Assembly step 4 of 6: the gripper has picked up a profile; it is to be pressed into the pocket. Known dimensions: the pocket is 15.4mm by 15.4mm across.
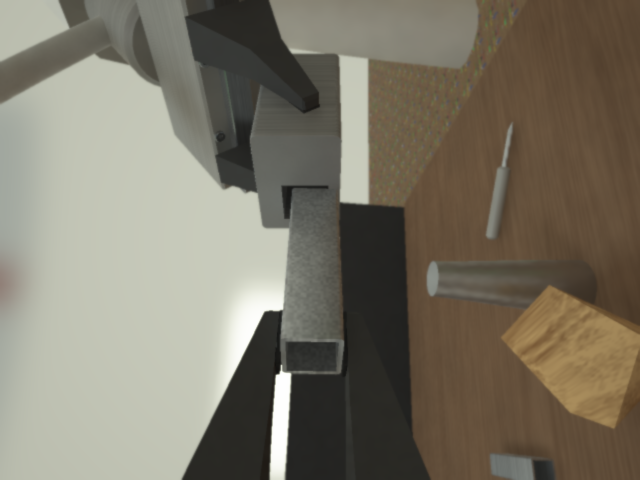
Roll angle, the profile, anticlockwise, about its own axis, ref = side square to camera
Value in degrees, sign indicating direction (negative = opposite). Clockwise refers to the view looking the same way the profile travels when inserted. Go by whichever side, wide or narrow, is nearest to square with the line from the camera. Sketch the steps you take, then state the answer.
Across its tip, its midline runs from (292, 205) to (336, 207)
Square to the camera, that would run from (292, 206) to (336, 206)
So it's rolled about 0°
Answer: 0

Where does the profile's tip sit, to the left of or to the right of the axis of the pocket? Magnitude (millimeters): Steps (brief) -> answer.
Tip at (314, 206), pocket at (305, 202)
Gap along the axis ≈ 0.9 mm
Pushed straight in, it lands at (314, 204)
Its miss has a component of 9.3 px to the right
Scale that way ≈ 2.95 px/mm
Offset = 9.3 / 2.95 = 3.2 mm
Answer: right, 3.2 mm

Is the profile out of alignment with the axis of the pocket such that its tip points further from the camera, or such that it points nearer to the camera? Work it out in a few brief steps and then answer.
If it were straight, the profile would be seen about 44° from end-on
It's seen about 38° from end-on
Its rear end leans 44 - 38 = 6° nearer to the camera, so its tip points further from the camera
Answer: further
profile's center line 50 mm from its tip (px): (312, 326)
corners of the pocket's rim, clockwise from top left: (281, 185), (328, 185), (328, 219), (284, 218)
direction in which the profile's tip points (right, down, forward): [0.00, -0.67, 0.74]
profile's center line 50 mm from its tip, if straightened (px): (310, 336)
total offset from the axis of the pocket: 3.2 mm
